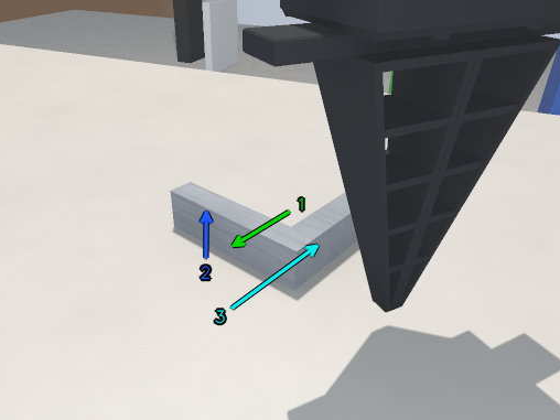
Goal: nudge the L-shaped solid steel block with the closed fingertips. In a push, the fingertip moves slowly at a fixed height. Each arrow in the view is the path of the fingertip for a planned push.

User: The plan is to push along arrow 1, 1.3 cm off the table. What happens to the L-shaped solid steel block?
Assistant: It slides, and turns counterclockwise by about 5° (seen from above).
